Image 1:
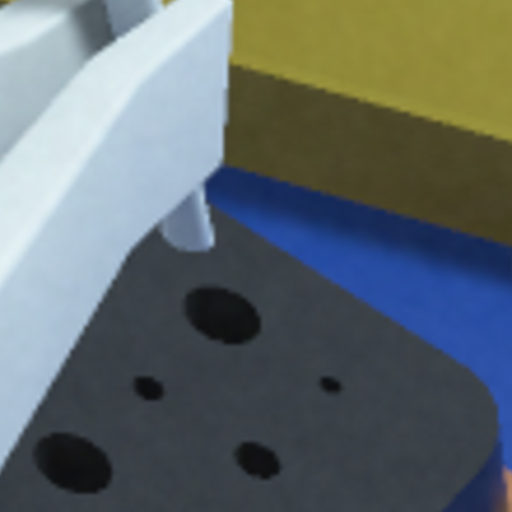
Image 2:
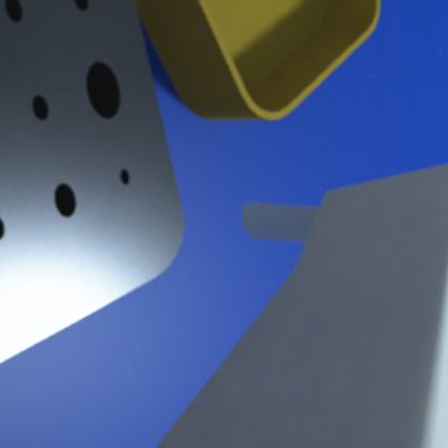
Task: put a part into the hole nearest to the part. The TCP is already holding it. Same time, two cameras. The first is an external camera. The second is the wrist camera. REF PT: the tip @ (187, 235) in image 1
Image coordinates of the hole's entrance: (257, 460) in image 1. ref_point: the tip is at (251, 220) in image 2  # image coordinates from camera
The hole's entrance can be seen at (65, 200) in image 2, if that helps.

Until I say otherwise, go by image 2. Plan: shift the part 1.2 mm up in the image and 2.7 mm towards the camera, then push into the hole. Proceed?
Not yet. That move goes the wrong way. Roll the part 13 degrees clockwise, as seen from its tail end. Move the part 1.2 mm up in the image and 2.7 mm away from the camera. Then guide it straight in.
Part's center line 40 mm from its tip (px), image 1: (138, 24)
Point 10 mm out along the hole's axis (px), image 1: (247, 419)
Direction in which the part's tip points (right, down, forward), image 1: [0.02, 0.48, 0.88]
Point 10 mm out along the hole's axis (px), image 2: (97, 202)
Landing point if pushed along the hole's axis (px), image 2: (53, 205)
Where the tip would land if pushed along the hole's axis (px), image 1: (243, 474)
